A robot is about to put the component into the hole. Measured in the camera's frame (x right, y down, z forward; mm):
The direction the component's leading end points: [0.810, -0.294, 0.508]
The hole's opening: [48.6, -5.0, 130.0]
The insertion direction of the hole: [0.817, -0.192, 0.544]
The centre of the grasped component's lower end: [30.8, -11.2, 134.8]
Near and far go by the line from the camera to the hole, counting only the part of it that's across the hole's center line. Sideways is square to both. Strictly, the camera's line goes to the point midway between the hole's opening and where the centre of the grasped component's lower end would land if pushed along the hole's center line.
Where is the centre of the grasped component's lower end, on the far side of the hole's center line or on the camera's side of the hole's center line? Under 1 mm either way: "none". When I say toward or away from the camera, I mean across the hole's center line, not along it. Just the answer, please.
Far side

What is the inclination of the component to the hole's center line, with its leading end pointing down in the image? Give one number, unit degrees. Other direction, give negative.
-6

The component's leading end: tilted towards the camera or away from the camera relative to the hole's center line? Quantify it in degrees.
Towards, 2°

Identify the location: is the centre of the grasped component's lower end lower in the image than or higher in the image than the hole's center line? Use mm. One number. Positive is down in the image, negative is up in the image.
-10.2
